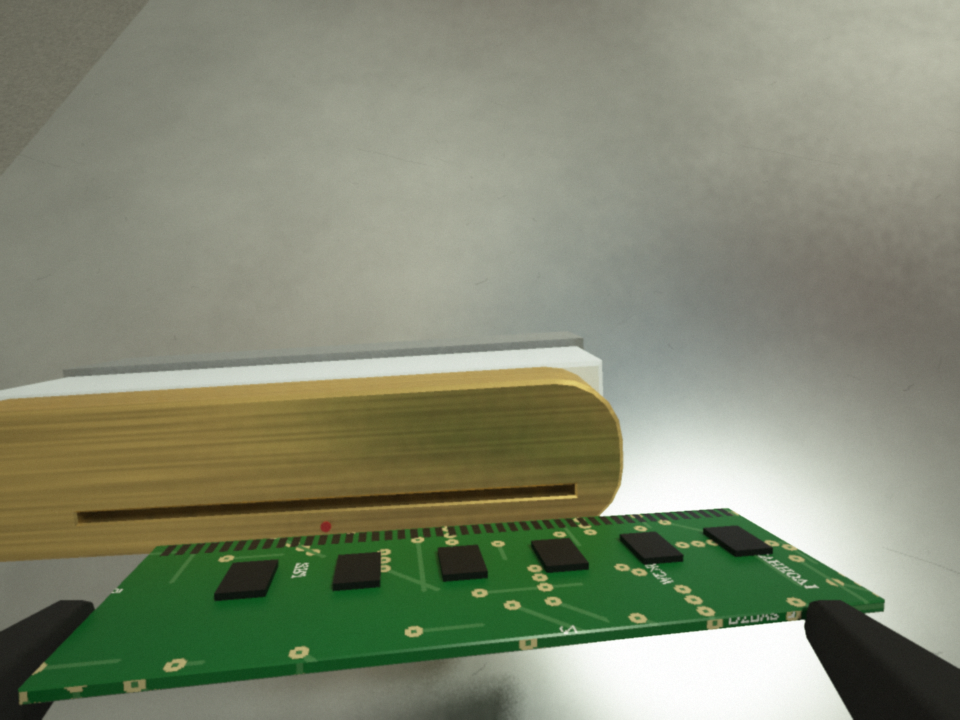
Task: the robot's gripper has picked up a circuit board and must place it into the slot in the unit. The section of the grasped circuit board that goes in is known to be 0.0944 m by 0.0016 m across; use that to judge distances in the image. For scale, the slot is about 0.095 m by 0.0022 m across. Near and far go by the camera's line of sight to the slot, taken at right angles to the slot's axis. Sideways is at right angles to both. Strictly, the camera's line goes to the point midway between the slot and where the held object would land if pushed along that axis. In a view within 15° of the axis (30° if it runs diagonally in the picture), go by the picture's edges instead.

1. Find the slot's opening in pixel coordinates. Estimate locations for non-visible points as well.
(324, 504)
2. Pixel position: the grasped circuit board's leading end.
(467, 529)
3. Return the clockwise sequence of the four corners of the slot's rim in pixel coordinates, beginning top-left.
(84, 512), (565, 485), (565, 496), (86, 523)
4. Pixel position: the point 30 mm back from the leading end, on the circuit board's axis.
(505, 636)
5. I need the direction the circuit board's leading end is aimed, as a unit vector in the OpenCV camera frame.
[-0.17, -0.09, 0.98]
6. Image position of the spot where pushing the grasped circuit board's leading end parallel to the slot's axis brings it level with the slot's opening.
(469, 500)
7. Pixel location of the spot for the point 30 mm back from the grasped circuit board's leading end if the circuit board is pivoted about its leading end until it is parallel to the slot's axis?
(458, 644)
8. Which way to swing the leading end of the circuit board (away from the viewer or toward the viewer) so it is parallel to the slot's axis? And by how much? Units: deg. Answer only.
toward, 5.1°
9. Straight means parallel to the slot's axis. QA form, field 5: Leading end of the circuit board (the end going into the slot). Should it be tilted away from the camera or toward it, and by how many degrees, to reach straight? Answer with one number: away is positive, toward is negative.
-5.1°
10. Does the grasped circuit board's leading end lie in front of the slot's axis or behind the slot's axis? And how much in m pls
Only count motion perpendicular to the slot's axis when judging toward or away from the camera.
in front, 0.0116 m
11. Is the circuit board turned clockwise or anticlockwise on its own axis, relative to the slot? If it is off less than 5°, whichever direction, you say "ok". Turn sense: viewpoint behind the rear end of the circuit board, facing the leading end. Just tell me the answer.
ok
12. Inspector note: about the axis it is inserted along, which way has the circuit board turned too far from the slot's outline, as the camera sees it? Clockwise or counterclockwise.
clockwise
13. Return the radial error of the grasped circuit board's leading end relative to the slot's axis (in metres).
0.0275 m
